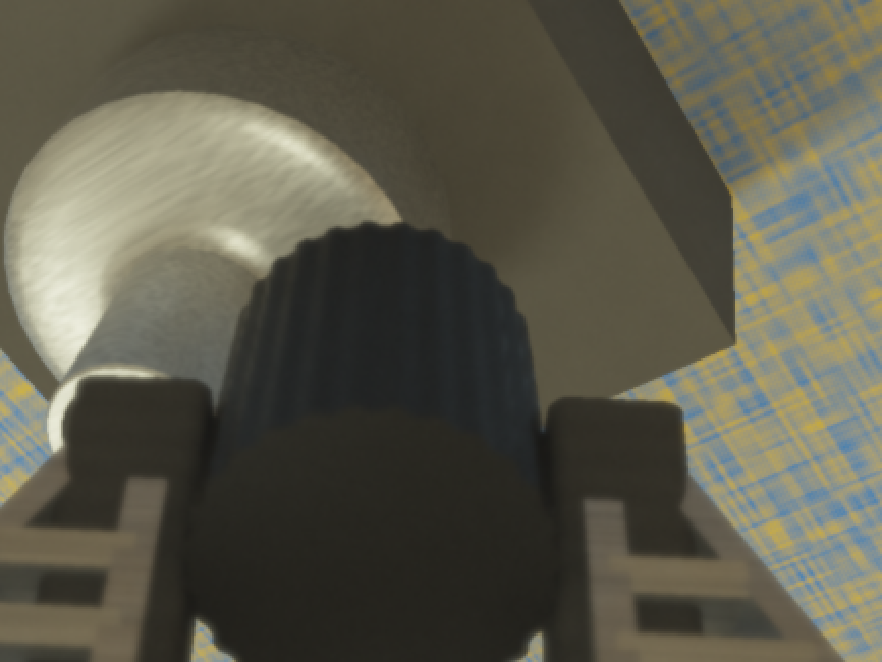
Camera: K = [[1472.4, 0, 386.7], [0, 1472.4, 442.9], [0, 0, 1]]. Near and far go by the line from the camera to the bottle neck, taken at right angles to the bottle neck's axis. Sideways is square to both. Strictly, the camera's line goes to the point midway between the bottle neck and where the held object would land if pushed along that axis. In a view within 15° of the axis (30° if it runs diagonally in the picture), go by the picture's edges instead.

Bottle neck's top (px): [136, 445]
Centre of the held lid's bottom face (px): [381, 360]
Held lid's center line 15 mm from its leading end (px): [376, 464]
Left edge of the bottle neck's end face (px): [46, 408]
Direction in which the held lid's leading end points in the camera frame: [0.02, -0.50, 0.86]
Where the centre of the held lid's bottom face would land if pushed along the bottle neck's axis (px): [392, 325]
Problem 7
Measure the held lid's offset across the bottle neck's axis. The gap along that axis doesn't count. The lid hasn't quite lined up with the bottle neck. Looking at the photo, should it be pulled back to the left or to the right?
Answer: It should be pulled back to the left.
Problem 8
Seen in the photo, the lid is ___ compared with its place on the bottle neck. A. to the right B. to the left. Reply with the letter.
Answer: A
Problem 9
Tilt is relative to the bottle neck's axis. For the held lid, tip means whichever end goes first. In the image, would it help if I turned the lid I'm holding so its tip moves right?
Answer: Yes
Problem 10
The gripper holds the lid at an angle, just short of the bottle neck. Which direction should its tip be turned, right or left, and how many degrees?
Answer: Right, 6 degrees
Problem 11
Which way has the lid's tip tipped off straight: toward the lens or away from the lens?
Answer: Away from the lens, by 10°.
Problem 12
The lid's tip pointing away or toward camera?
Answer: away
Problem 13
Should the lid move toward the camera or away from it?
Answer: away
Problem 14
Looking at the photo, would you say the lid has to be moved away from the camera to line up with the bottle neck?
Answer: Yes
